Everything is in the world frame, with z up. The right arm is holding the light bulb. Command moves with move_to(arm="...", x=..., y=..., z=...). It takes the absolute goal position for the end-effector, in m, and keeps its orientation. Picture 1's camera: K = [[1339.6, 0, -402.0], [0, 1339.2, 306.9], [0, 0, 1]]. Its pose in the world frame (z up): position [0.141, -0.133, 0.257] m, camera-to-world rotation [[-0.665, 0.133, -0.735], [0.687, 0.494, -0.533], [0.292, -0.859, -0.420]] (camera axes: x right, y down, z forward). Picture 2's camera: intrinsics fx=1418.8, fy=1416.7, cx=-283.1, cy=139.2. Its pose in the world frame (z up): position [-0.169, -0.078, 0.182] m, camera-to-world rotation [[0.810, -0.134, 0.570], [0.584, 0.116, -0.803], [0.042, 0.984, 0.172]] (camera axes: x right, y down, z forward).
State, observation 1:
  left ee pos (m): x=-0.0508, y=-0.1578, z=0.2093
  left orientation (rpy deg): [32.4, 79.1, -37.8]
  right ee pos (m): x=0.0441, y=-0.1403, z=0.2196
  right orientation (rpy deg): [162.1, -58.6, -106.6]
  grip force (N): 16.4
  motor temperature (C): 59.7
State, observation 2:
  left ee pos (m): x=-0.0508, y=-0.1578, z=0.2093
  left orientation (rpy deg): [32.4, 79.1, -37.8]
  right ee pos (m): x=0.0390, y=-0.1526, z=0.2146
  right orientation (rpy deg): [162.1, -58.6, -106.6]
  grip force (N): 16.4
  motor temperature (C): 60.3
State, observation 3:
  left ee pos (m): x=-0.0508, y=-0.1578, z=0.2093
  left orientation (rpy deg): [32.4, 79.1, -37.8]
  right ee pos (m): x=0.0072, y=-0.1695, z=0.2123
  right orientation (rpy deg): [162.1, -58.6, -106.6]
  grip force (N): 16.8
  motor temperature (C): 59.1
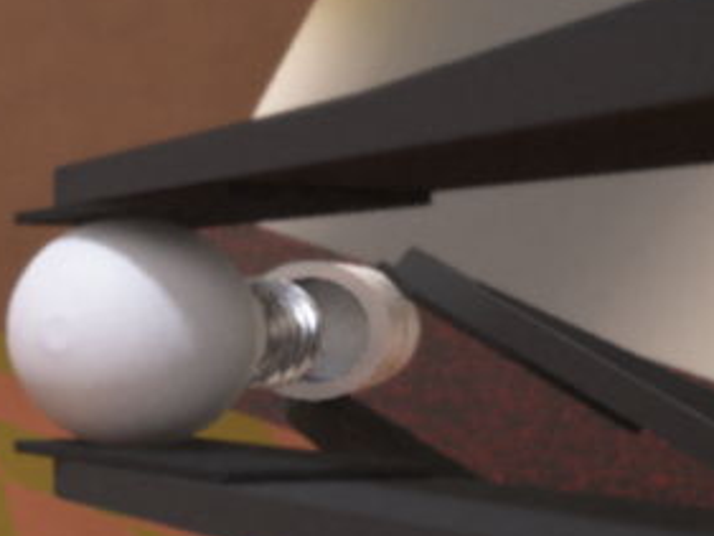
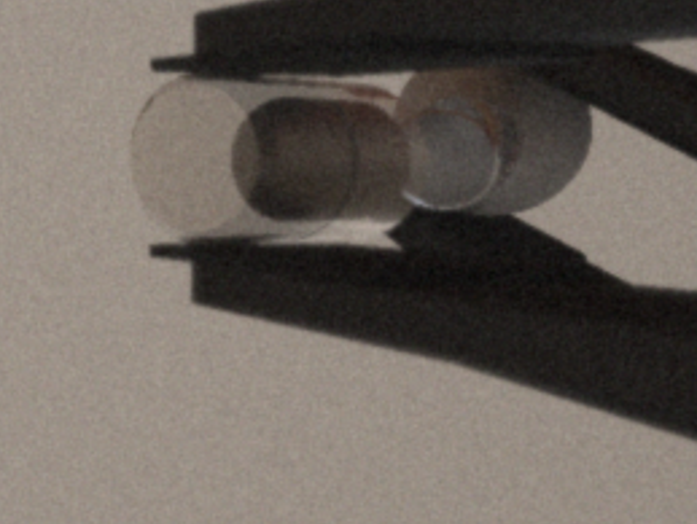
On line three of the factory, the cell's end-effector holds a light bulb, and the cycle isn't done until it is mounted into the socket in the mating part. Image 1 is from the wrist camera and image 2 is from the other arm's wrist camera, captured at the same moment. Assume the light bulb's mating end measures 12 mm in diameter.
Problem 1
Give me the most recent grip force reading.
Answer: 16.8 N

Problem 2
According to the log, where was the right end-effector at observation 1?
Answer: x=0.0441, y=-0.1403, z=0.2196

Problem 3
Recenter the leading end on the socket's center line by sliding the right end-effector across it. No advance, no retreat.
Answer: move_to(arm="right", x=0.0072, y=-0.1693, z=0.2124)
